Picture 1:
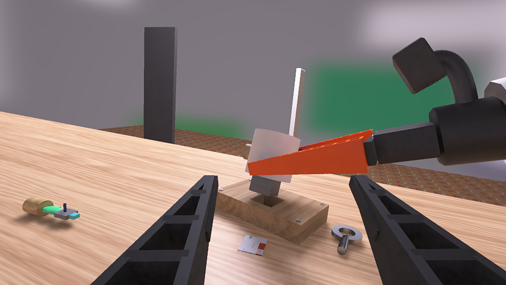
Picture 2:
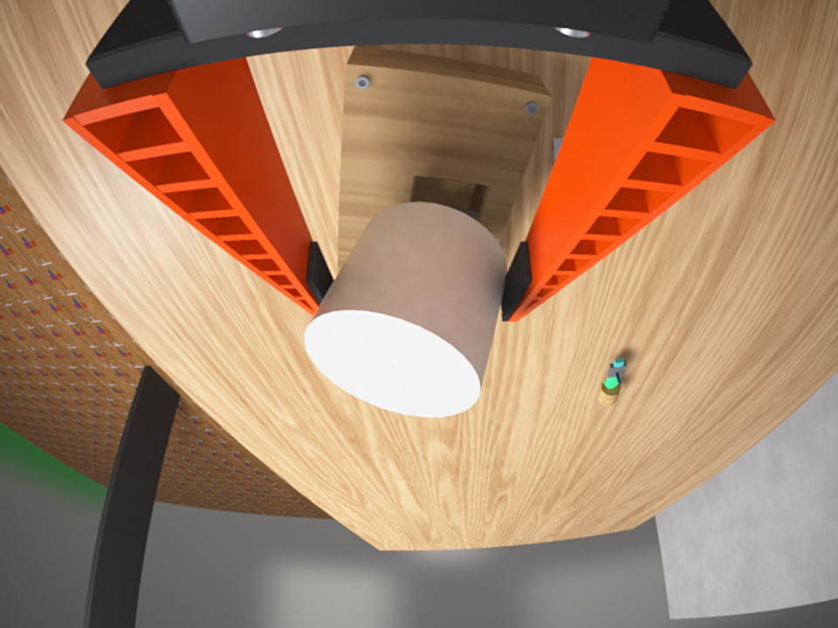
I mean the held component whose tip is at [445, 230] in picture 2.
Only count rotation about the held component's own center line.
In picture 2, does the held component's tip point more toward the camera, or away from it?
Away

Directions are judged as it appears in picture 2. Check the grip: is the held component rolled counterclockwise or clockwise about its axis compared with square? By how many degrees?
0 degrees

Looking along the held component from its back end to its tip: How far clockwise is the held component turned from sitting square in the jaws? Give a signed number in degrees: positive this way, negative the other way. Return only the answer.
0
